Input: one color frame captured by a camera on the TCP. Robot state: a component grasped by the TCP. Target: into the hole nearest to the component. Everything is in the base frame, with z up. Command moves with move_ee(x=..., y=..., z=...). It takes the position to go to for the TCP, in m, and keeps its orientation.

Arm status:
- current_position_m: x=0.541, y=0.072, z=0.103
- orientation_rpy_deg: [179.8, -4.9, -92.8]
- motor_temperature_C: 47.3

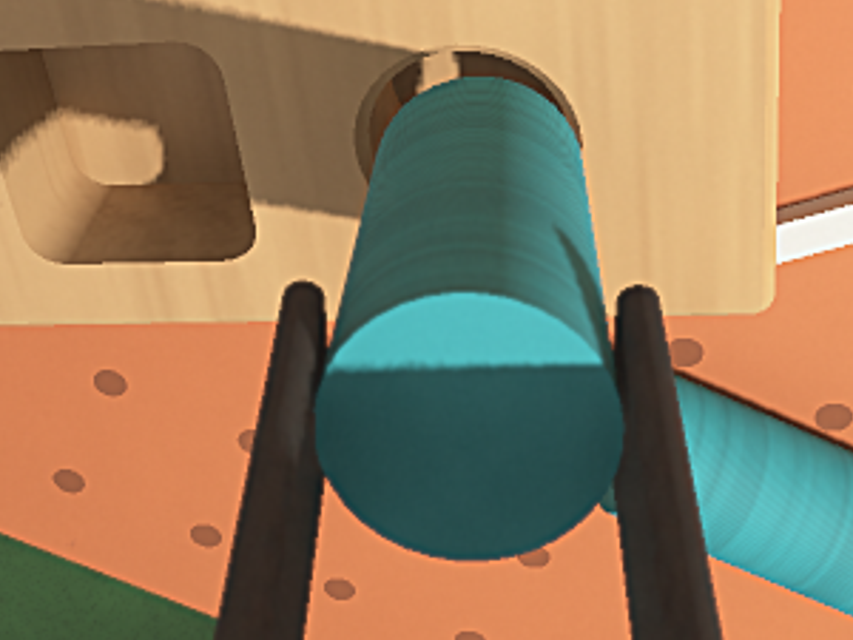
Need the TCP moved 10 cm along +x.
move_ee(x=0.641, y=0.072, z=0.103)
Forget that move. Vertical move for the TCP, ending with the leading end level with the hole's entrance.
move_ee(x=0.541, y=0.072, z=0.095)
